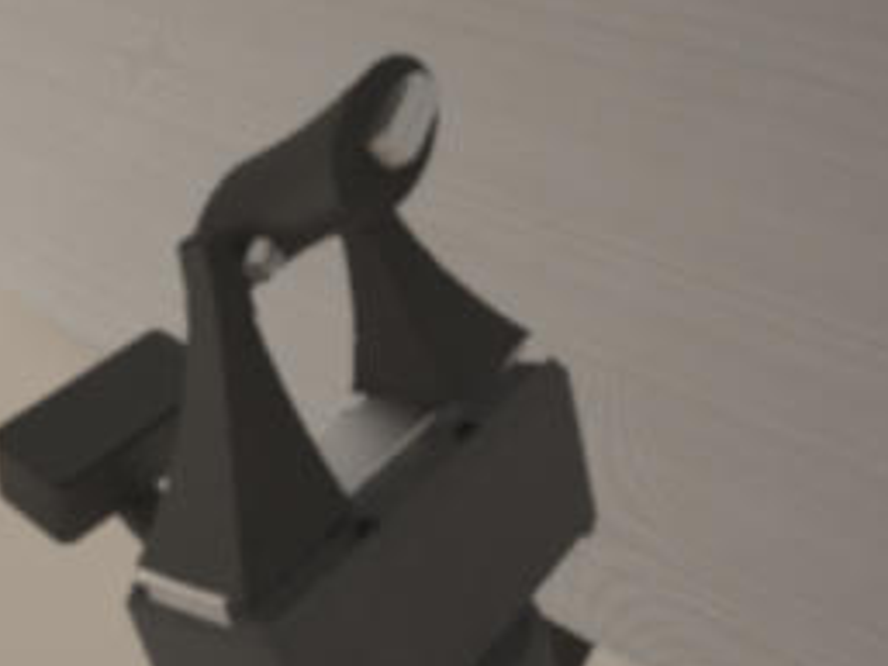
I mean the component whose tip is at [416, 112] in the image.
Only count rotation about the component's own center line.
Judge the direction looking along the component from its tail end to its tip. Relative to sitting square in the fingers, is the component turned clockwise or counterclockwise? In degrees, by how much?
clockwise, 22°

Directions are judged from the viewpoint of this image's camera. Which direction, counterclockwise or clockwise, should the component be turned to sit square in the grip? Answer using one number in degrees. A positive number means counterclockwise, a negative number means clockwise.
-22
